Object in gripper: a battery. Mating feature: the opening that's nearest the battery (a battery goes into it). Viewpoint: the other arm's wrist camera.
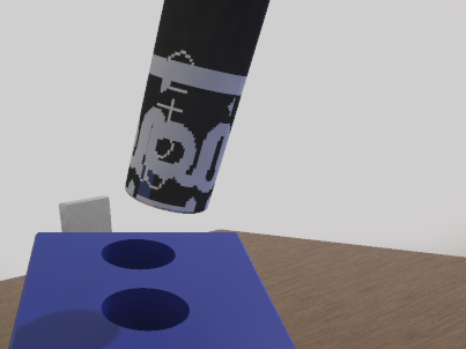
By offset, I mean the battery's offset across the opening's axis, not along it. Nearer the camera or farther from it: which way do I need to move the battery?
Nearer the camera.
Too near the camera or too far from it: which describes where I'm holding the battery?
Too far from it.
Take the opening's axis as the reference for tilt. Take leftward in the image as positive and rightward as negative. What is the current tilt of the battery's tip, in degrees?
11°
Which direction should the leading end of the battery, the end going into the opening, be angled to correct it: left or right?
right
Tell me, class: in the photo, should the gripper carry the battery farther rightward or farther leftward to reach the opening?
It should carry it farther leftward.
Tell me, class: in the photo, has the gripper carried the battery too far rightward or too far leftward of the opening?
It has carried it too far rightward.
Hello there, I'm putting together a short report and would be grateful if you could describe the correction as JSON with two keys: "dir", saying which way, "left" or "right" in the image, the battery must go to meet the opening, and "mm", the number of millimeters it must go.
{"dir": "left", "mm": 1.7}
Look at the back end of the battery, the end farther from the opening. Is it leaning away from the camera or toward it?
Away
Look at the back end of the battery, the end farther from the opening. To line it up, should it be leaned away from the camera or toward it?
Toward it
